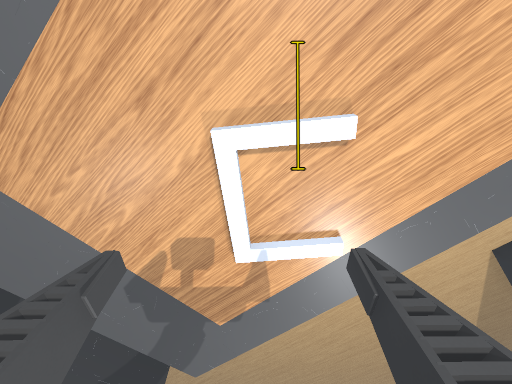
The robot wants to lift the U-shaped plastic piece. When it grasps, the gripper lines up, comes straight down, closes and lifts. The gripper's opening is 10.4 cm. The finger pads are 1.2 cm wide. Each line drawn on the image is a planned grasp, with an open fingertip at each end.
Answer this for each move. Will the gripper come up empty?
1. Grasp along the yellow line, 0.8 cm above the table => No.
